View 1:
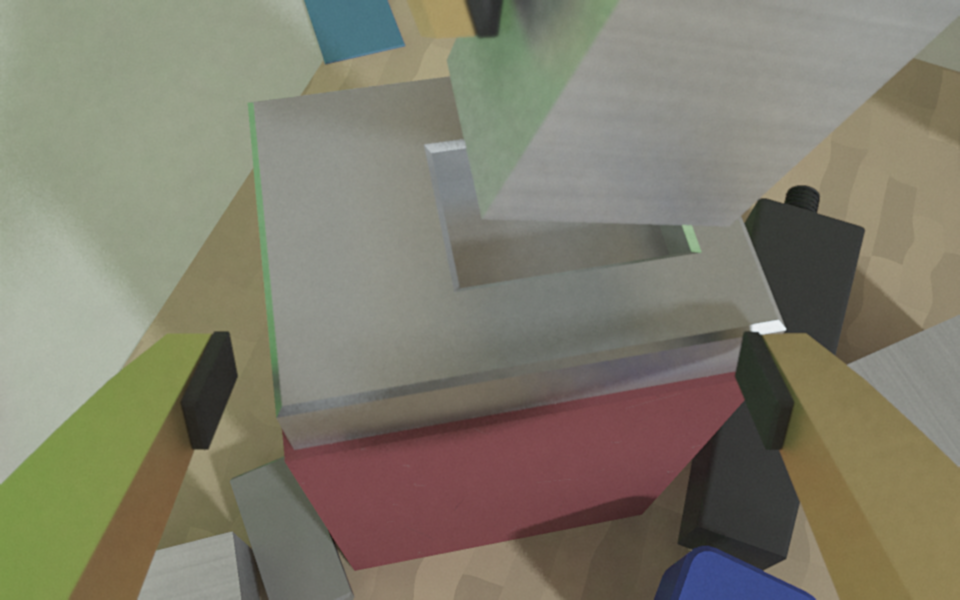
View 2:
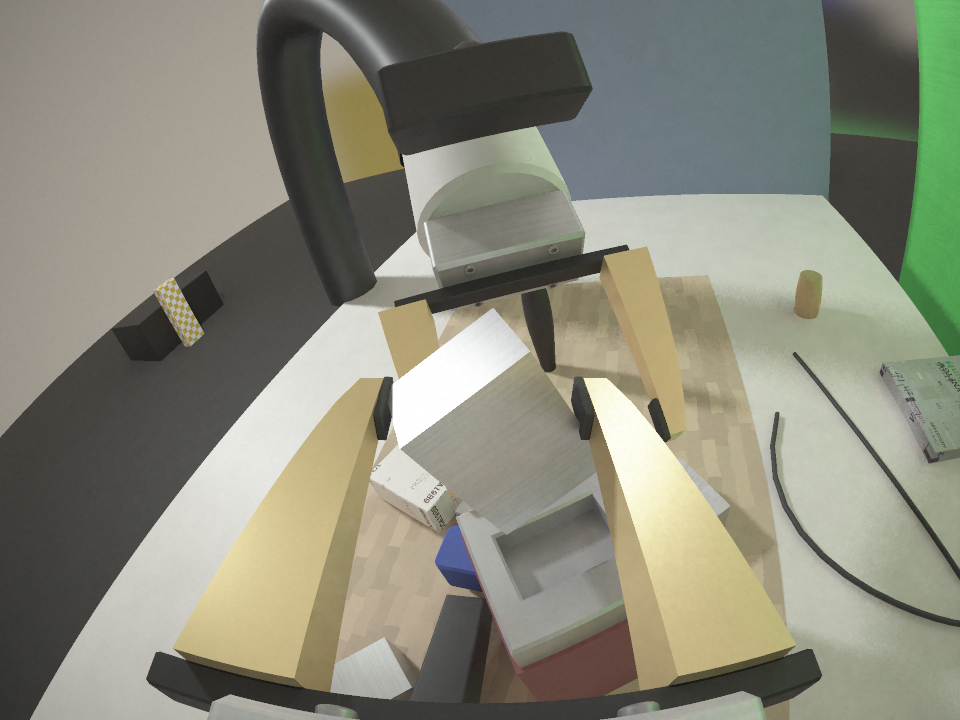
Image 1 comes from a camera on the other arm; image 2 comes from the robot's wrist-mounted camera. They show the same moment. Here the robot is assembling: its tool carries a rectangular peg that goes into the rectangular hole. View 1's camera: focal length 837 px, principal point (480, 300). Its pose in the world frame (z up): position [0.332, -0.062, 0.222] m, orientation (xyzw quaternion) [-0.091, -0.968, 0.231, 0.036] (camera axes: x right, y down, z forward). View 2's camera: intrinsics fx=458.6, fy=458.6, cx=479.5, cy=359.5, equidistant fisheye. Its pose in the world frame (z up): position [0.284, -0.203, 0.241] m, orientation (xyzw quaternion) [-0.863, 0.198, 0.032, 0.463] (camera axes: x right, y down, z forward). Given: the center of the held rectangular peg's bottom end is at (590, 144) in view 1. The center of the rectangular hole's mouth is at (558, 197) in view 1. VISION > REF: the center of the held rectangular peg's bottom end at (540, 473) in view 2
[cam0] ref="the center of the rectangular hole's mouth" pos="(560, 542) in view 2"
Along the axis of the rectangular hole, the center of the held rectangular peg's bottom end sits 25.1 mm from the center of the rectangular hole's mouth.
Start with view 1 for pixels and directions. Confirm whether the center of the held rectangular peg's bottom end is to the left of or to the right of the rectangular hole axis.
Right

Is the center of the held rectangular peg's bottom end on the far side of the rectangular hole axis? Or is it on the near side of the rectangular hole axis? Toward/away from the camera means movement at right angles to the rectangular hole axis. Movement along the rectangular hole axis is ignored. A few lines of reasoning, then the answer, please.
View 1: leading end at (590, 144), rectangular hole at (558, 197)
View 2: leading end at (540, 473), rectangular hole at (560, 542)
Let g be the gap along the axis, d the offset away from view 1's camera, and s the offset to the right in view 1
s ≈ 2.7 mm
In view 1 it looks 6.9 mm out along the axis: 0.57 g + 0.82 d - 0.01 s = 6.9
In view 2 it looks 20.7 mm out along the axis: 0.51 g - 0.85 d + 0.14 s = 20.7
Solving: g = 25.0 mm, d = -8.9 mm
=> Near side

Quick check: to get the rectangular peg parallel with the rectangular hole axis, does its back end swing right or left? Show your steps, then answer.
Leading end at (590, 144)
20 mm back along its center line: (677, 24)
If it were straight, that would be at (618, 22)
The difference has a component of 58.7 px right
At about 9.89 px/mm, that's 58.7 / 9.89 = 5.9 mm
Its back end leans asin(5.9 / 20) = 17° that way, so its leading end points left
=> Left

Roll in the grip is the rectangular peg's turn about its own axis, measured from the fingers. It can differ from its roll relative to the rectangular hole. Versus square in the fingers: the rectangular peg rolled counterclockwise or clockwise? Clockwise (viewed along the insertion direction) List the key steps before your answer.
Across its leading end, its midline runs from (463, 135) to (701, 152)
Square in the fingers, that would run from (462, 95) to (708, 190)
So it's rolled about 21° counterclockwise
=> Counterclockwise

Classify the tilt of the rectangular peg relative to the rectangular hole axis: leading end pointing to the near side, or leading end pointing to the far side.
Near side

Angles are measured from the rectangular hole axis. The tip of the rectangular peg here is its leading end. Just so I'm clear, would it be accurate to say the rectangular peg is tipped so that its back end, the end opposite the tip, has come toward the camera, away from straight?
No

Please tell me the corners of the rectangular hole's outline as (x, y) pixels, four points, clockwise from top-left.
(431, 148), (646, 118), (693, 248), (459, 285)

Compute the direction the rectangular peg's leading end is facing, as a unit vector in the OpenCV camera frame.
[-0.34, 0.46, 0.82]

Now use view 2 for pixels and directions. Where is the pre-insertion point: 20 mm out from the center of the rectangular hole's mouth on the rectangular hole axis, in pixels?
(552, 507)

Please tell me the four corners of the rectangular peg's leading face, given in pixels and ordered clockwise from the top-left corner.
(481, 480), (570, 415), (607, 463), (506, 534)

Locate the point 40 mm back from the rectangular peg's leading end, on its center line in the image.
(463, 388)

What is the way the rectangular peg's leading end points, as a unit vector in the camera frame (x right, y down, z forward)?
[0.52, 0.64, 0.56]

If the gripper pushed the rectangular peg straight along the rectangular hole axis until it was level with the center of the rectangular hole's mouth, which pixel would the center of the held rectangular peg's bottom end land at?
(551, 520)

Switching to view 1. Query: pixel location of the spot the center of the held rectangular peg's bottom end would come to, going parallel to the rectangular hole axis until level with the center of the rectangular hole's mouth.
(565, 249)
